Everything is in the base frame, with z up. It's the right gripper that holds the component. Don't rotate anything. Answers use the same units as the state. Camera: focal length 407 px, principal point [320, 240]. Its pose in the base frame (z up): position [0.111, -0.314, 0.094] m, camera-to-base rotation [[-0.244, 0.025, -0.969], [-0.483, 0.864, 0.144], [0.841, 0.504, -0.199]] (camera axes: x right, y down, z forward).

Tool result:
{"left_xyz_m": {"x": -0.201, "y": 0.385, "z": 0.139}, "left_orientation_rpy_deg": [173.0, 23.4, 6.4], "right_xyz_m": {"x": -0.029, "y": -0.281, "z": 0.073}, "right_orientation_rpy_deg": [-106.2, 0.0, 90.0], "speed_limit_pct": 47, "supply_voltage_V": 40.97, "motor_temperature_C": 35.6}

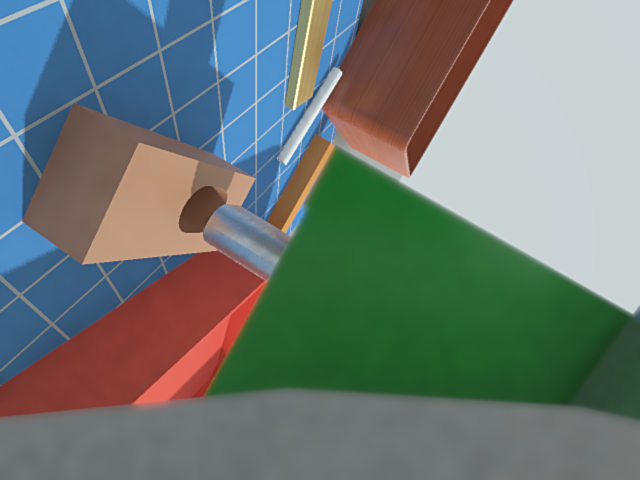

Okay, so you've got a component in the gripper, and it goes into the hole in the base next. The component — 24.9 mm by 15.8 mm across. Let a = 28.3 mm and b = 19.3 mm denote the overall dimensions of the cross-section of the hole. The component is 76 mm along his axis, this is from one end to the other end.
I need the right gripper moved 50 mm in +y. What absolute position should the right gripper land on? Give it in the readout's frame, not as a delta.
{"x": -0.029, "y": -0.231, "z": 0.073}
